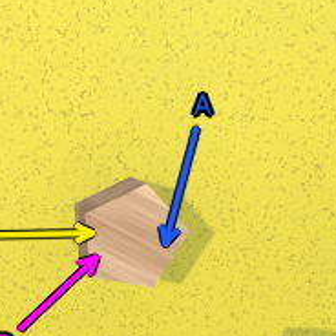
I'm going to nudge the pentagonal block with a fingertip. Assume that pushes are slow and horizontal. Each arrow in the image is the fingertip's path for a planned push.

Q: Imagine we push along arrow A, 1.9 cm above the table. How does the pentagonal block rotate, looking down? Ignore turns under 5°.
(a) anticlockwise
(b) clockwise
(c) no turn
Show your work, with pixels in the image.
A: The push goes from (196, 128) to (165, 243).
In the image, it goes mostly down.
The center of mass is at (125, 233). Projected to the push's height, it's at (130, 237).
The push's line passes right of the center of mass.
Pushing down, right of the center of mass, turns it clockwise.
Answer: b
